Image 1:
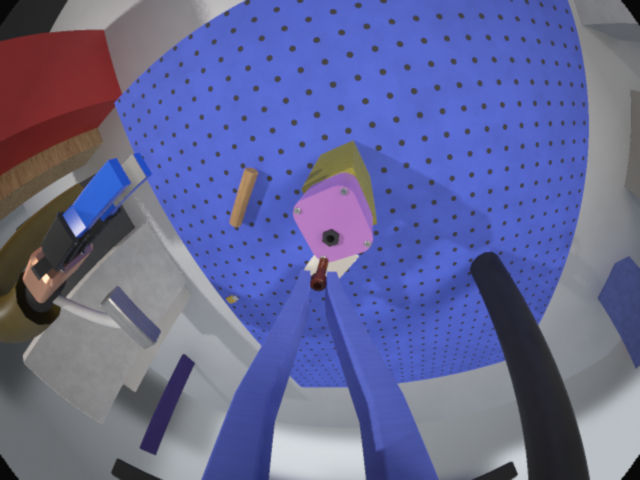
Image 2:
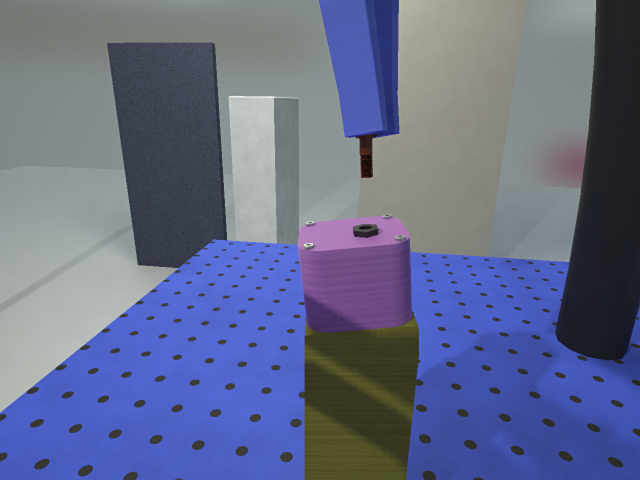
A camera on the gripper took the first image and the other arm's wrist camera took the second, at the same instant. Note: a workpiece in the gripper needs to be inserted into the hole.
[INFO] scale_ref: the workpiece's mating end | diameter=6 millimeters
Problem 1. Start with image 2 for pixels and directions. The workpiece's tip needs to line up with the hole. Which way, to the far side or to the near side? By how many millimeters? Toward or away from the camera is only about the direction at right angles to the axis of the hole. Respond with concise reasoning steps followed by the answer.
Image 2: leading end at (366, 176), hole at (365, 227)
Image 1: leading end at (324, 260), hole at (330, 238)
Let g be the gap along the axis, d the offset away from image 2's camera, and s the offset to the right in image 2
s ≈ 2.2 mm
In image 2 it looks 23.2 mm out along the axis: 0.95 g + 0.3 d = 23.2
In image 1 it looks 0.4 mm across the axis (right is positive): 0.82 d + 0.57 s = 0.4
Solving: g = 24.7 mm, d = -1.0 mm
Final answer: 1.0 mm to the far side
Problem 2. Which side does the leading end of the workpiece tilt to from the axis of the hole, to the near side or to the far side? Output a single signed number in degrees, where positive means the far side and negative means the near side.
0
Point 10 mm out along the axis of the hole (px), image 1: (328, 245)
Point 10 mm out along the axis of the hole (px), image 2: (364, 207)
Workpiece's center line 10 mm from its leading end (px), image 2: (366, 154)
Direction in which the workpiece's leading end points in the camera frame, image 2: [0.06, 0.94, 0.33]
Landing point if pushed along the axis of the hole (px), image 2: (369, 228)
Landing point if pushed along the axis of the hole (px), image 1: (330, 241)
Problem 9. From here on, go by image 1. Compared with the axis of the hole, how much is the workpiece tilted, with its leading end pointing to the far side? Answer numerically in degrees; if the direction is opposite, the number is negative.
-2
